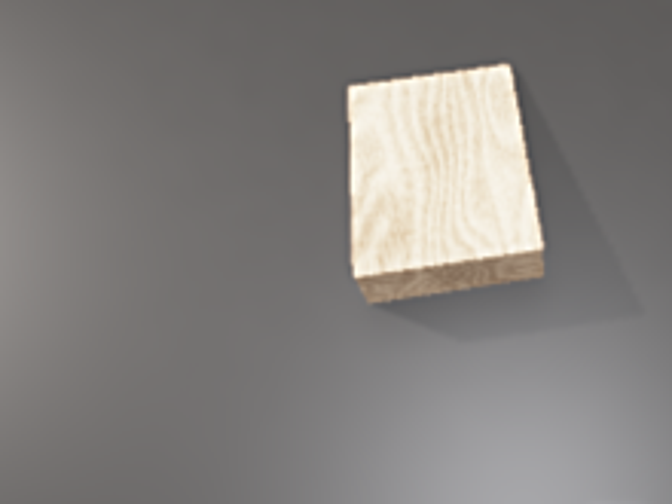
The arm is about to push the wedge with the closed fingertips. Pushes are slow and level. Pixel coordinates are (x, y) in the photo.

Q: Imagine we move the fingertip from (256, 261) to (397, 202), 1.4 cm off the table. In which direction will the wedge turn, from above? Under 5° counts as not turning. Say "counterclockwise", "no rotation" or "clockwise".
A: no rotation
